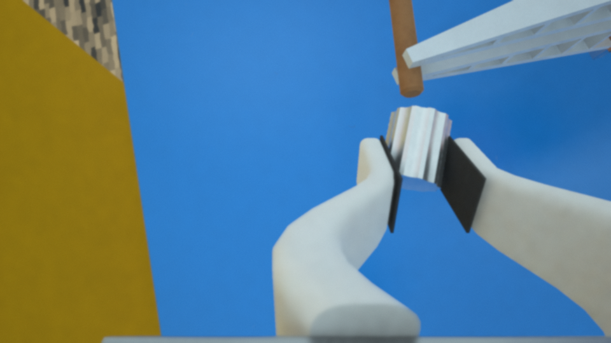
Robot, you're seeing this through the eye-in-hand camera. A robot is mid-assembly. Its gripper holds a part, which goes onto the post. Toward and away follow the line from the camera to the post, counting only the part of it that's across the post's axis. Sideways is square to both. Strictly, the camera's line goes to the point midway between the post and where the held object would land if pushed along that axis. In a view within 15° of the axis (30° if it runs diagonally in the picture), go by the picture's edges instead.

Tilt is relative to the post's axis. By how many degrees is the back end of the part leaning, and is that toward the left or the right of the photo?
16°, toward the left.

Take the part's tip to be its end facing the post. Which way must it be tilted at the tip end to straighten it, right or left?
left
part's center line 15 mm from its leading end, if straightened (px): (427, 168)
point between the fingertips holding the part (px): (410, 160)
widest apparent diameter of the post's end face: 18 px
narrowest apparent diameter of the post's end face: 7 px
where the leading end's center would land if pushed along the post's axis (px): (417, 97)
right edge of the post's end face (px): (421, 92)
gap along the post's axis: 6.9 mm
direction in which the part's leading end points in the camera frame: [0.24, -0.95, 0.20]
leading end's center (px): (420, 118)

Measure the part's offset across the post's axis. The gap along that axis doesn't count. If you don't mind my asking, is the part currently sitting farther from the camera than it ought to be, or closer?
farther

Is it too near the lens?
No

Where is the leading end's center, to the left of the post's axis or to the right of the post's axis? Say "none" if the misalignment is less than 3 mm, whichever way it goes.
none

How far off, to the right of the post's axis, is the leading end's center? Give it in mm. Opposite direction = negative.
1.4
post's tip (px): (412, 94)
